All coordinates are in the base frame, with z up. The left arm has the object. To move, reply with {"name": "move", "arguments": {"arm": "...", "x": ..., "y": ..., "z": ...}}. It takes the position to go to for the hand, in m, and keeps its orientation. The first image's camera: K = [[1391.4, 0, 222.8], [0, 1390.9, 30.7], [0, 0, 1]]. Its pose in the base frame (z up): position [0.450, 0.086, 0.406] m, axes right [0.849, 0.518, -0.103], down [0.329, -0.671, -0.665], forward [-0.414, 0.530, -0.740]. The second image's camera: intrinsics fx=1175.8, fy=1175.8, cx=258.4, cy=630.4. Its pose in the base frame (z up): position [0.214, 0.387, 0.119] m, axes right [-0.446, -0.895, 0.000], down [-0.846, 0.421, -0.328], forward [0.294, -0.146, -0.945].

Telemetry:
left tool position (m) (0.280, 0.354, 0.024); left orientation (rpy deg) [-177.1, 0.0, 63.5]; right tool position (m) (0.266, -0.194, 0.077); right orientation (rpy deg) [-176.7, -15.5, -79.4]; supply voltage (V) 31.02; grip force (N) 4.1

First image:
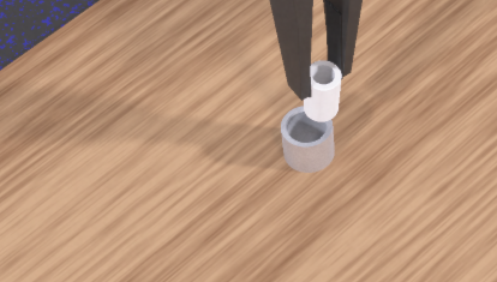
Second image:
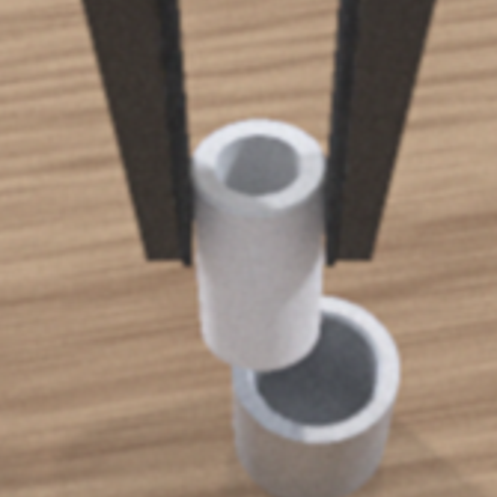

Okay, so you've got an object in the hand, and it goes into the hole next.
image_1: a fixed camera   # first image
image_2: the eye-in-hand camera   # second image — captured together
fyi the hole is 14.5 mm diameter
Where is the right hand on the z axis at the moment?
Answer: 0.077 m
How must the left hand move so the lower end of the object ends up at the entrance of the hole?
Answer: {"name": "move", "arguments": {"arm": "left", "x": 0.276, "y": 0.349, "z": 0.017}}
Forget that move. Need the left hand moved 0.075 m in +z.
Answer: {"name": "move", "arguments": {"arm": "left", "x": 0.280, "y": 0.354, "z": 0.099}}
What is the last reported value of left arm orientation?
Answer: [-177.1, 0.0, 63.5]
